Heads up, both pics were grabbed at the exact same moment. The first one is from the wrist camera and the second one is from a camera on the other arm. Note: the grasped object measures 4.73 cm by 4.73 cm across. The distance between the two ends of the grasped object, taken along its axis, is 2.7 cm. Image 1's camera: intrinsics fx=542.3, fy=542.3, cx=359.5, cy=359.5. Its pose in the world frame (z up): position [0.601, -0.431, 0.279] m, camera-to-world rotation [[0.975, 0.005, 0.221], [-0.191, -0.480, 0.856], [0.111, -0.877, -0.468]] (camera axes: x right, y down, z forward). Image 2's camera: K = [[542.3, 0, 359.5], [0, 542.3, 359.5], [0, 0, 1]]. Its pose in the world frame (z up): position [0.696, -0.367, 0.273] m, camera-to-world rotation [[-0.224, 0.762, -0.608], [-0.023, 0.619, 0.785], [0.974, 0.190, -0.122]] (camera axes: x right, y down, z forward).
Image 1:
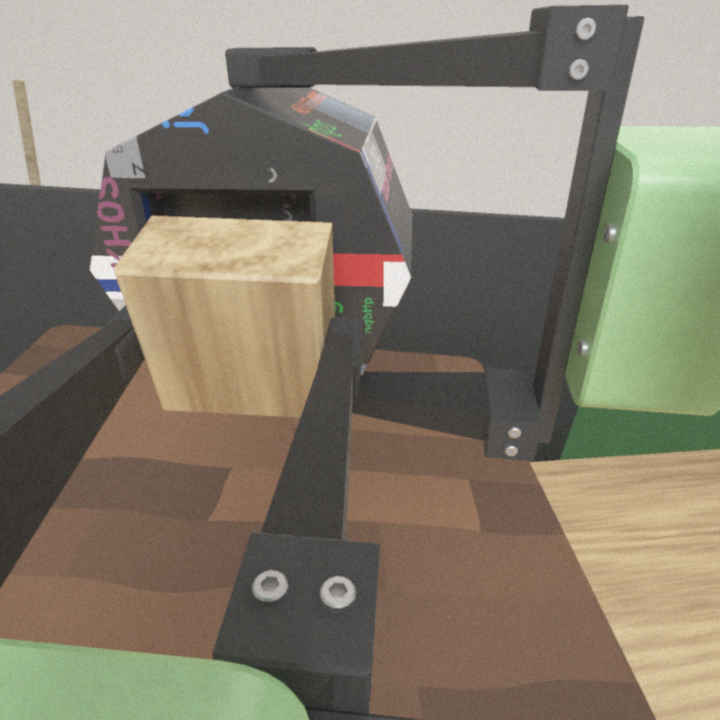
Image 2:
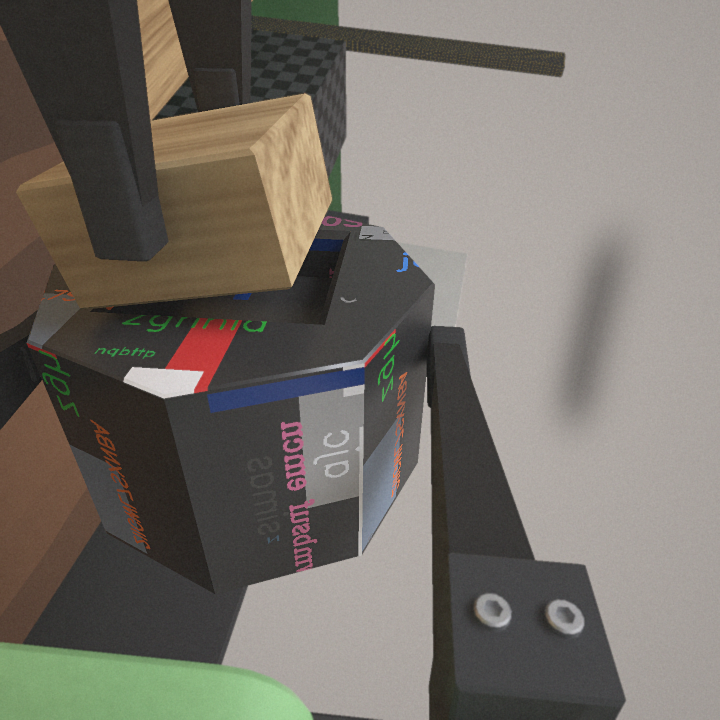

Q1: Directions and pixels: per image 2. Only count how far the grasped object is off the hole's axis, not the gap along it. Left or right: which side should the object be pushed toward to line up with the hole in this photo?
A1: right
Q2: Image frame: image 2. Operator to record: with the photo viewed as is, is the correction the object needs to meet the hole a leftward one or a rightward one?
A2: Rightward
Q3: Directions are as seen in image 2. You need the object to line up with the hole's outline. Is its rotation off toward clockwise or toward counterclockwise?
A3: It's off toward clockwise.
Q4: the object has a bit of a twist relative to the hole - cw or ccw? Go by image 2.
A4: cw
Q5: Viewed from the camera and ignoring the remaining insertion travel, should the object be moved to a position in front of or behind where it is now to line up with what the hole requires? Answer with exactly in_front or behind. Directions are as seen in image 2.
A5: behind
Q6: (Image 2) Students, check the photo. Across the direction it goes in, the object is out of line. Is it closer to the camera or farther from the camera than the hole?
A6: Closer
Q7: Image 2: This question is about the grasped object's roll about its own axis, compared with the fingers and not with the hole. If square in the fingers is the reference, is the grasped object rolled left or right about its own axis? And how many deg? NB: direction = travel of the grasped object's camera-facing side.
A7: 0 degrees
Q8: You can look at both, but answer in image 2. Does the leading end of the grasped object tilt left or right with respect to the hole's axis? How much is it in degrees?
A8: 10 degrees right
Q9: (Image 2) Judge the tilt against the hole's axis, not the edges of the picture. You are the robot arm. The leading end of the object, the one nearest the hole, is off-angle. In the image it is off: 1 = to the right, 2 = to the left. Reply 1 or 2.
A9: 1
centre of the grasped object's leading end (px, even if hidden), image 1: (253,292)
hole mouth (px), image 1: (233,277)
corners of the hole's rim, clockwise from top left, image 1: (137,195), (308,197), (317,349), (171,344)
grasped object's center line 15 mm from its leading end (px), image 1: (241,324)
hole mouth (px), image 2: (238,265)
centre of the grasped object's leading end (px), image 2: (220,251)
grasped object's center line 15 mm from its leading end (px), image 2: (199,189)
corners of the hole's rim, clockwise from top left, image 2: (181,226), (343,233), (317,319), (102,307)
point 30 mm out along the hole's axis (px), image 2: (222,144)
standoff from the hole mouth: 0.0075 m
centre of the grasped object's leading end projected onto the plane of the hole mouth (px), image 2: (225,279)
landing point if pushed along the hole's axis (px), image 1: (259,281)
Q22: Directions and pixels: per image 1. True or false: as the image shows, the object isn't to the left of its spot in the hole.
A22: True
